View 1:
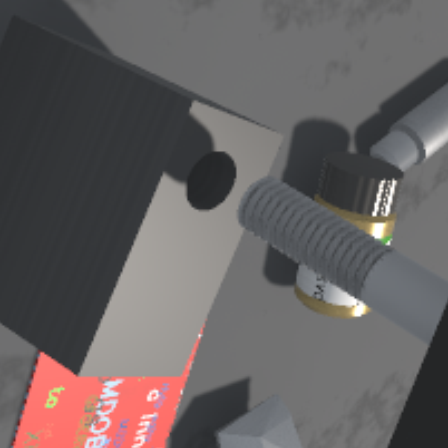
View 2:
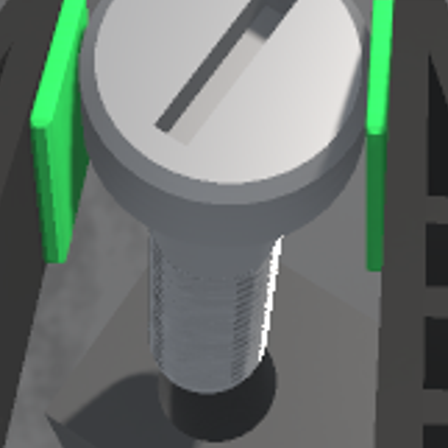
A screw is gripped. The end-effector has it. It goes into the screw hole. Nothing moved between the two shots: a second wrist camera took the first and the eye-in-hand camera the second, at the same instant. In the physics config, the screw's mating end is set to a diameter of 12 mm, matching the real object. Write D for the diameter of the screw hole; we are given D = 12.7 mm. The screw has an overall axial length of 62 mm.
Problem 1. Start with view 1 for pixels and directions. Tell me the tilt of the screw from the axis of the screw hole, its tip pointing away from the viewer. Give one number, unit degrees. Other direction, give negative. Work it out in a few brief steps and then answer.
Tip at [258, 202]
30 mm back along its center line: [378, 275]
If it were straight, that would be at [377, 263]
The difference has a component of 8.0 px away from the viewer
At about 2.85 px/mm, that's 8.0 / 2.85 = 2.8 mm
Its rear end leans asin(2.8 / 30) = 5° that way, so its tip points toward the viewer
=> -5
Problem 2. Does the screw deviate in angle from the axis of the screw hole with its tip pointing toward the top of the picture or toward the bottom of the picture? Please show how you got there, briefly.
Tip at [258, 202]
30 mm back along its center line: [378, 275]
If it were straight, that would be at [377, 263]
The difference has a component of 10.9 px toward the bottom of the picture
At about 5.48 px/mm, that's 10.9 / 5.48 = 2.0 mm
Its rear end leans asin(2.0 / 30) = 4° that way, so its tip points toward the top of the picture
=> Up
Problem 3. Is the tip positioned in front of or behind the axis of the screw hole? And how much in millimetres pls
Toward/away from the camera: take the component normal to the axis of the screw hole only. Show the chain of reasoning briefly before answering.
View 1: tip at [258, 202], screw hole at [211, 181]
View 2: tip at [206, 338], screw hole at [217, 382]
Let g be the gap along the axis, d the offset away from view 1's camera, and s the offset downward in view 1
s ≈ -0.6 mm
In view 1 it looks 9.4 mm out along the axis: 0.74 g + 0.67 d = 9.4
In view 2 it looks 0.2 mm across the axis (right is positive): 0.84 d + 0.54 s = 0.2
Solving: g = 12.1 mm, d = 0.6 mm
=> 0.6 mm behind
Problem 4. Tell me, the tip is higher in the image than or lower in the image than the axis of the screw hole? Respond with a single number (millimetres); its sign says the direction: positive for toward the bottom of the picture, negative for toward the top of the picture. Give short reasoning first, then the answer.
Tip at [258, 202], screw hole at [211, 181]
Gap along the axis ≈ 12.1 mm
Pushed straight in, it lands at [214, 179]
Its miss has a component of 3.0 px toward the top of the picture
Scale that way ≈ 5.04 px/mm
Offset = 3.0 / 5.04 = 0.6 mm
=> -0.6
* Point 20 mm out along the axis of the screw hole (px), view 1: [285, 219]
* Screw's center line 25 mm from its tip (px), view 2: [214, 244]
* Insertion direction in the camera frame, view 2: [0.04, 0.49, 0.87]
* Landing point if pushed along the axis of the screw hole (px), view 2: [216, 375]
